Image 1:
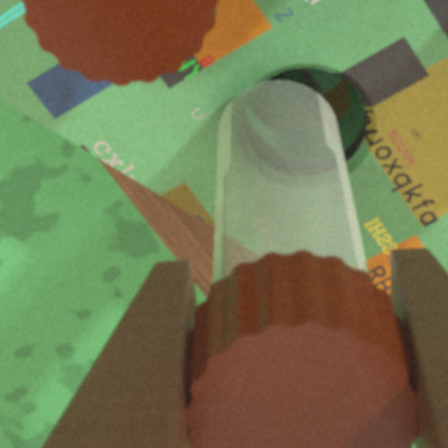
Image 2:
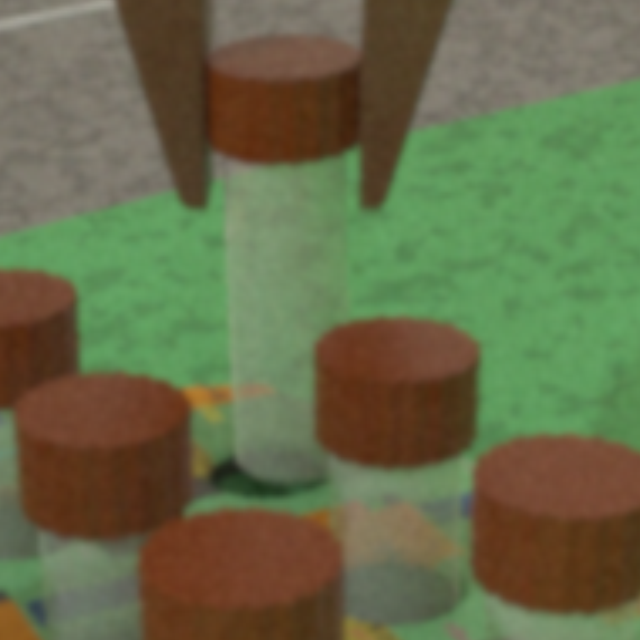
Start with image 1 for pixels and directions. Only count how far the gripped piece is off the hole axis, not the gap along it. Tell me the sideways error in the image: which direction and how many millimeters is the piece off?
Left, 3.7 mm
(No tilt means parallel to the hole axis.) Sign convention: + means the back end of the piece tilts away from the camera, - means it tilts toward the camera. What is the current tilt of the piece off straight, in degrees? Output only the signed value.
-3
